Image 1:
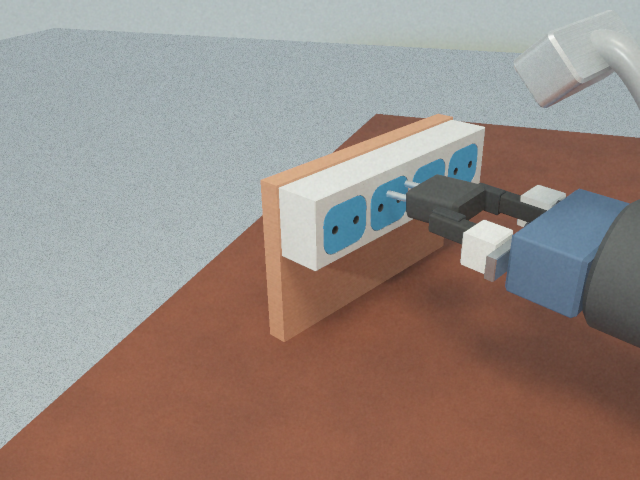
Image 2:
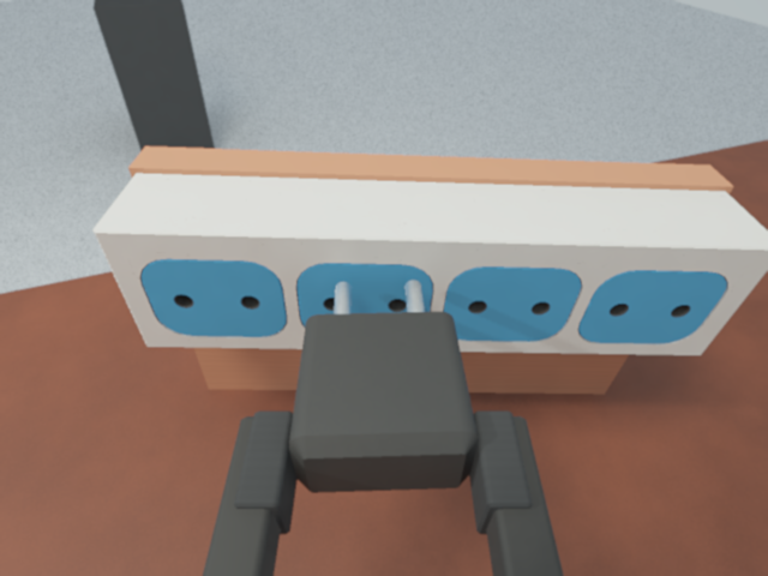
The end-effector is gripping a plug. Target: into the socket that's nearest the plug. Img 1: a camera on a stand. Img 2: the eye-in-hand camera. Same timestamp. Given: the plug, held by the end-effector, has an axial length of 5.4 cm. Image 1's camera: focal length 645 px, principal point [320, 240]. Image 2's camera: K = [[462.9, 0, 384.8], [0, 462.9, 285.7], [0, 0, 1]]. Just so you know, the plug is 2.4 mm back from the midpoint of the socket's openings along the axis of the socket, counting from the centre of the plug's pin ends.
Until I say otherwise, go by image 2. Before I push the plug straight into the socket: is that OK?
Not yet. Roll the plug 2° clockwise, as seen from its back end. Shift the plug 3.8 mm to the left and 9.8 mm away from the viewer. Then push it straight in.
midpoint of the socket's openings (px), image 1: [390, 203]
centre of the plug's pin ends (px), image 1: [396, 188]
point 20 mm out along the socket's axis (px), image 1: [415, 211]
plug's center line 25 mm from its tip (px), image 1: [429, 197]
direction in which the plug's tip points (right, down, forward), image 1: [-0.73, -0.26, 0.63]
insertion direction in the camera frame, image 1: [-0.72, -0.30, 0.62]
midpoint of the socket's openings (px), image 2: [365, 304]
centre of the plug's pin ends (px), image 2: [378, 285]
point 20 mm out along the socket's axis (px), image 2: [363, 358]
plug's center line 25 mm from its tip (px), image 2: [380, 354]
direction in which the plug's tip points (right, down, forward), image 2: [-0.03, -0.65, 0.76]
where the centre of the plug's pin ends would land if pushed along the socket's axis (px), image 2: [378, 280]
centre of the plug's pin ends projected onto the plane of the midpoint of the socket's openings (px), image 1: [393, 187]
